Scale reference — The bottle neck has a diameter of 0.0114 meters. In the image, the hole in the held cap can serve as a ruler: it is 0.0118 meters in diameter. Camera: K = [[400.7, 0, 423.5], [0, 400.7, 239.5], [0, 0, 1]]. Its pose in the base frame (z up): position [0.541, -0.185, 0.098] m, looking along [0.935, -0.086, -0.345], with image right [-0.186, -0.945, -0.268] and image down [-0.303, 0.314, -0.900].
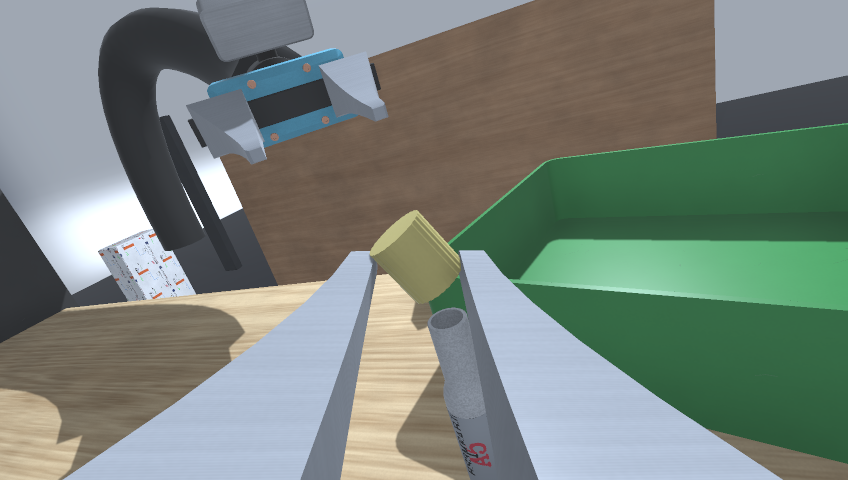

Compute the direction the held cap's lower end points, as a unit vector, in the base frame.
[-0.08, -0.42, -0.90]
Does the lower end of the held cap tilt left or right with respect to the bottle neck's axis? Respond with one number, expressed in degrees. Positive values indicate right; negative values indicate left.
25
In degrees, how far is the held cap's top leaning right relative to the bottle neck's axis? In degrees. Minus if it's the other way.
-25
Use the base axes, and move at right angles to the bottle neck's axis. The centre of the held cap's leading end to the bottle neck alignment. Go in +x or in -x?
+x
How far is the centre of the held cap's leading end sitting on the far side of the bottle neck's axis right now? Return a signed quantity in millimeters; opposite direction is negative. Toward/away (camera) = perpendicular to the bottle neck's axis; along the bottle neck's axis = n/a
-4.6
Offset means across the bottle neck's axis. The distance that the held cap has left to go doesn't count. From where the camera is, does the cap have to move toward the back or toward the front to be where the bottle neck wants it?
back
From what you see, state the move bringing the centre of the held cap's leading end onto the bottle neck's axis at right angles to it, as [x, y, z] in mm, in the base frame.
[4.7, 0.4, 0.0]
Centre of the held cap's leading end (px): (438, 280)
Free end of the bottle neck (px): (446, 318)
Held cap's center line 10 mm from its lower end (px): (412, 252)
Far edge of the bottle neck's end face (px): (443, 308)
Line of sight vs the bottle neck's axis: 58°
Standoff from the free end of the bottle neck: 14.5 mm
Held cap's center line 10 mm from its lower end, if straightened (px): (428, 244)
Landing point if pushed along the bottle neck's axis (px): (452, 326)
